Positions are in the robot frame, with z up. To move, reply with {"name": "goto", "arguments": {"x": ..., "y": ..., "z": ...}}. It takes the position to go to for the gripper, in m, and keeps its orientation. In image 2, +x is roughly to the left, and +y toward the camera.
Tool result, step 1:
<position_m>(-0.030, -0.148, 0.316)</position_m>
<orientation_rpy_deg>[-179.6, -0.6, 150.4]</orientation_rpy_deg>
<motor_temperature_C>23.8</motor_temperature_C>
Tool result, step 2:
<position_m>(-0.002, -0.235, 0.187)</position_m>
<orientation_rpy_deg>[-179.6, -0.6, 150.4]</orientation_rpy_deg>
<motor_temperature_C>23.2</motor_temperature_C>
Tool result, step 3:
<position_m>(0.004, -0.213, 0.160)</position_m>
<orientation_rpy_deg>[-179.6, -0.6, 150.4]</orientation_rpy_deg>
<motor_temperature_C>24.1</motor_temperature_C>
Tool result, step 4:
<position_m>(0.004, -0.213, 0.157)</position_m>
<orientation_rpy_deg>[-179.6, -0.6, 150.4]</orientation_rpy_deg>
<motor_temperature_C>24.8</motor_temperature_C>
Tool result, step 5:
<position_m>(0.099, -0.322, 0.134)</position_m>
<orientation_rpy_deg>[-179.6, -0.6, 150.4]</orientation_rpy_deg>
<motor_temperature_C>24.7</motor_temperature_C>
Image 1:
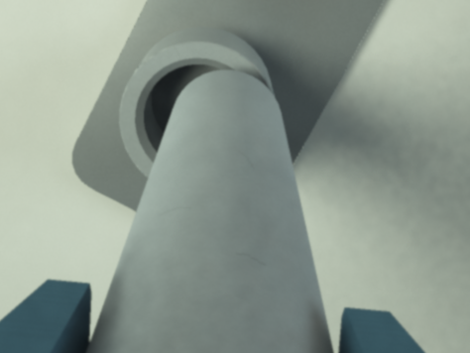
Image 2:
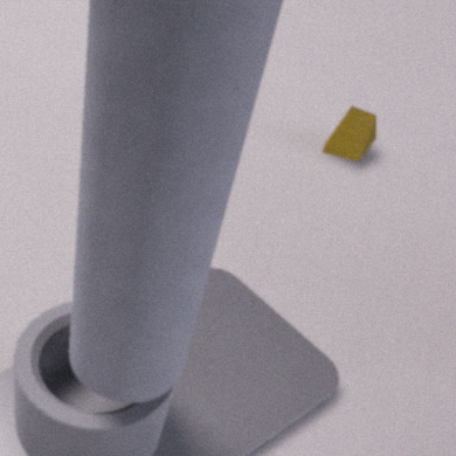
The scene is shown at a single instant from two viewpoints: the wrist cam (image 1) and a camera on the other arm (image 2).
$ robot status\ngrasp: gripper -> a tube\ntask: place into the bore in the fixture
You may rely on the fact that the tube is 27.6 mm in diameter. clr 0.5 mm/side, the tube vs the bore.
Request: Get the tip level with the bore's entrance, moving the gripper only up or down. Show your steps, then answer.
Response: Now at (0.099, -0.322, 0.134)
Move by (0.000, 0.000, -0.006)
x: 0.099 + 0.000 = 0.099
y: -0.322 + 0.000 = -0.322
z: 0.134 - 0.006 = 0.128
Answer: {"name": "goto", "arguments": {"x": 0.099, "y": -0.322, "z": 0.128}}
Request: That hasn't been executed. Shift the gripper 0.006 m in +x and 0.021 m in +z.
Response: {"name": "goto", "arguments": {"x": 0.105, "y": -0.322, "z": 0.155}}
